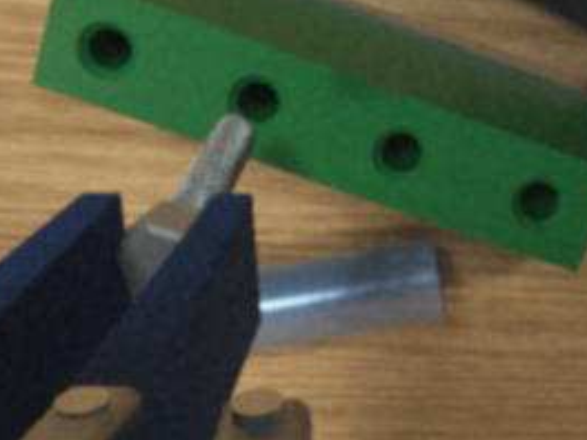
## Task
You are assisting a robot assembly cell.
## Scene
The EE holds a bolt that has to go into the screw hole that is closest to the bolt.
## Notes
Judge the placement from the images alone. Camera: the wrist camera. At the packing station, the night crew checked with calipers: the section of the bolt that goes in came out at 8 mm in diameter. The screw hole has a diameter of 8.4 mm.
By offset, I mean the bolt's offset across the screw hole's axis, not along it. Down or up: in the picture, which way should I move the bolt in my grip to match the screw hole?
up
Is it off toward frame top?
No
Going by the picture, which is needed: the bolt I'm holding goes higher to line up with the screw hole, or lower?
higher
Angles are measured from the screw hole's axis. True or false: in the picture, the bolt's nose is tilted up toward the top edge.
True
